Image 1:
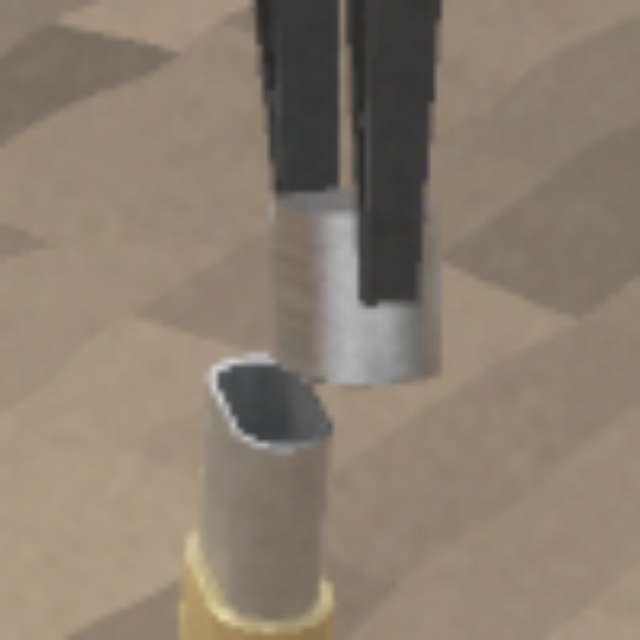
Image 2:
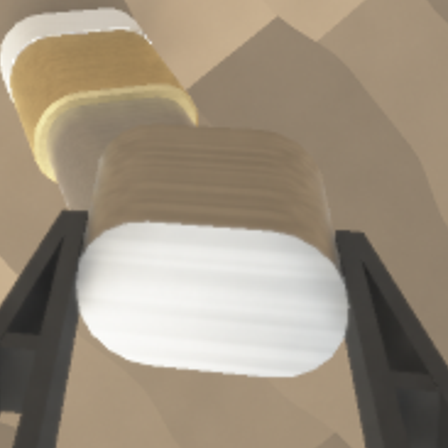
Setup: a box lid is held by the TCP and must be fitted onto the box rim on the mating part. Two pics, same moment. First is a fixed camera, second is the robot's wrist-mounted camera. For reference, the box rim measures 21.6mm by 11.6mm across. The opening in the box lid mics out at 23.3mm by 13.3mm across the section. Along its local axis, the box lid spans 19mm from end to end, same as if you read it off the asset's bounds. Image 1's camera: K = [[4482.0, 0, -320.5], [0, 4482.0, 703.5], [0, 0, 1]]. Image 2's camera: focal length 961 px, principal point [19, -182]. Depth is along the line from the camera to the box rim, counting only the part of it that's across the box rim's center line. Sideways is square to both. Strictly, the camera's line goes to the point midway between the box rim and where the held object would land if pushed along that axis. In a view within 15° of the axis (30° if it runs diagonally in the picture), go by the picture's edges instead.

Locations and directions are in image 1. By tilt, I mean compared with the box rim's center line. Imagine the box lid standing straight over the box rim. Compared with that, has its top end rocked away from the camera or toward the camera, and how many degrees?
Away from the camera, 21 degrees.

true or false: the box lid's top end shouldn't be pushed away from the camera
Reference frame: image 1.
true

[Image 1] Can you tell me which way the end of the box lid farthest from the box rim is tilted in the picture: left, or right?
Left

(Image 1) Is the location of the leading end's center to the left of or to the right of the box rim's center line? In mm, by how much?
Right, 10 mm

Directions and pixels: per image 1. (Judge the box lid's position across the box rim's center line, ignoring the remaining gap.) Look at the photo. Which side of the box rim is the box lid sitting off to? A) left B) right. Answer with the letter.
B
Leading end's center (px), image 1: [357, 369]
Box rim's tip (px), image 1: [270, 402]
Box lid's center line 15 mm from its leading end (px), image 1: [354, 240]
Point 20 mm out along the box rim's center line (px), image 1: [280, 251]
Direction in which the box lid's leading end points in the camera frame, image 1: [0.05, 0.97, 0.22]
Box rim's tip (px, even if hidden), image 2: [173, 236]
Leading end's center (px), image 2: [208, 187]
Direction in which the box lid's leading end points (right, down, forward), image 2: [0.19, -0.19, 0.96]
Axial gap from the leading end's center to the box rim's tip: 5 mm
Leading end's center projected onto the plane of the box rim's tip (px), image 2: [193, 165]
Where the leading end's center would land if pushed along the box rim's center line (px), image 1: [354, 404]

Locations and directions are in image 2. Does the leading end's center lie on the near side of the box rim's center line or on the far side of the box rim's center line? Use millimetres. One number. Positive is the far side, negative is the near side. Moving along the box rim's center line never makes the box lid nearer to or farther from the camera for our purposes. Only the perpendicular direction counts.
-7
